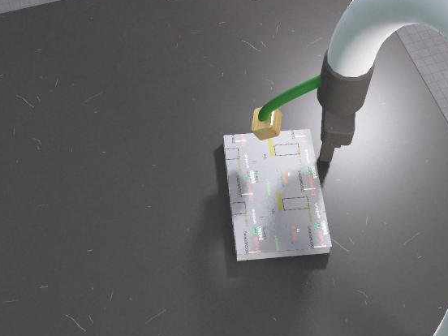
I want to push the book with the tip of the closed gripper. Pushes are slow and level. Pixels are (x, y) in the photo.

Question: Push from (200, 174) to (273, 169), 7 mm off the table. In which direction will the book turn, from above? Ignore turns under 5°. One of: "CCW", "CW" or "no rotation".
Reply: CW
